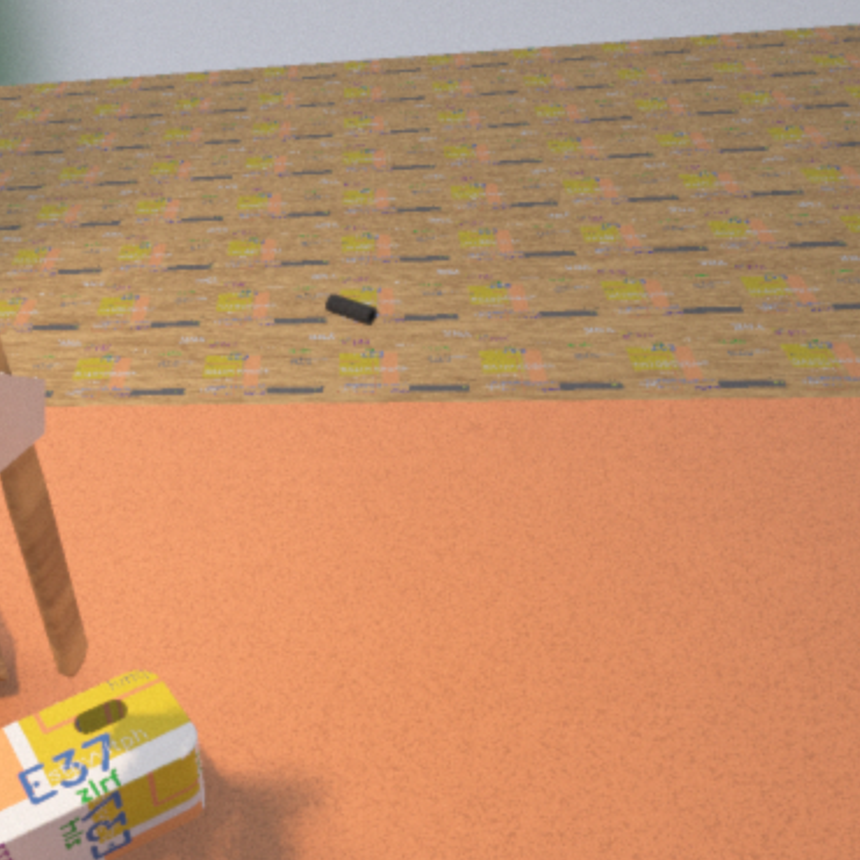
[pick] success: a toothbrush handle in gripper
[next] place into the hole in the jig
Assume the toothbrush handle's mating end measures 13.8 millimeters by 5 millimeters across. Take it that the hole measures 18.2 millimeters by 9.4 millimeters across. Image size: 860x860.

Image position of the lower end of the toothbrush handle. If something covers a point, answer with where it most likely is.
(75, 667)
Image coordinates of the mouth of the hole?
(100, 716)
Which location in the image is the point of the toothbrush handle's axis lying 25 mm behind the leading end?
(57, 602)
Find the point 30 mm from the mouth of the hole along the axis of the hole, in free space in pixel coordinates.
(84, 652)
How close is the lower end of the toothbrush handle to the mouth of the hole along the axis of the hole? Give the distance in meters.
0.0300 m
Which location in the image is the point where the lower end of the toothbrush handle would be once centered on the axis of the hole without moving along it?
(84, 652)
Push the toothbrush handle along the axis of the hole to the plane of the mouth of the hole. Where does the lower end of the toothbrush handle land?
(93, 730)
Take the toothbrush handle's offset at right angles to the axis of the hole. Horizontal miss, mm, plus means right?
-3.5 mm
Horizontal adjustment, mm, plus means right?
3.5 mm
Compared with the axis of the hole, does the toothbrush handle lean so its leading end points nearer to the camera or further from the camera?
Nearer
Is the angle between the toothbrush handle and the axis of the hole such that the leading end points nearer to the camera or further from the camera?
Nearer
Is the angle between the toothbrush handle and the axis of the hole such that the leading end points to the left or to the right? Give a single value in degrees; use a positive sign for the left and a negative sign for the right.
0
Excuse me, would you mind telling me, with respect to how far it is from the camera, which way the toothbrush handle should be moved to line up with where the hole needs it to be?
Farther from the camera
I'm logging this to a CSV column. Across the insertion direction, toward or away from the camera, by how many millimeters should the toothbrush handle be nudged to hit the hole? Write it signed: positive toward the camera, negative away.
-4.8
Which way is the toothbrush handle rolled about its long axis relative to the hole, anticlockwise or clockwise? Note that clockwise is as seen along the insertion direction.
Anticlockwise
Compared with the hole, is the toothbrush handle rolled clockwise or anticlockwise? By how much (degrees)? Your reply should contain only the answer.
41 degrees anticlockwise
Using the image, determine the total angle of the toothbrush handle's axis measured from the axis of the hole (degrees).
2
